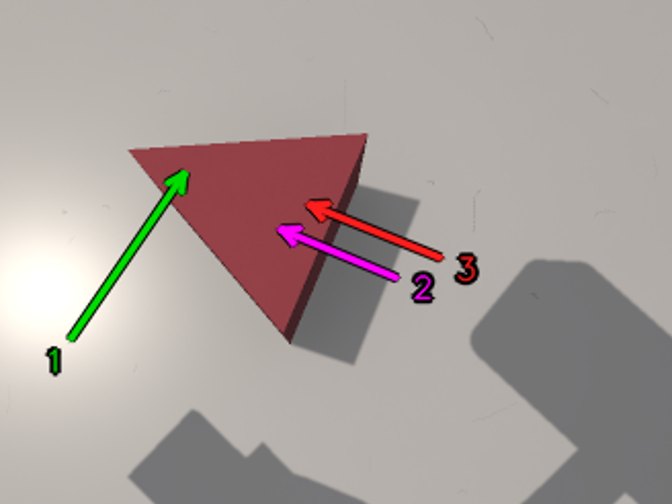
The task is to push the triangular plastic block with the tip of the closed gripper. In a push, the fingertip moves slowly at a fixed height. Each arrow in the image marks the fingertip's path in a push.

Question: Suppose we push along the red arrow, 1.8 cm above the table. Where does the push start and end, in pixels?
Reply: From (439, 257) to (310, 205)

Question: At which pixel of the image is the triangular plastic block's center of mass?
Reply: (265, 224)

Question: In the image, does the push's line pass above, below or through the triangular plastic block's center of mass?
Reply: Above it

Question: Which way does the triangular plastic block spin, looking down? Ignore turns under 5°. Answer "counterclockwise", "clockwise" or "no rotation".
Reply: counterclockwise
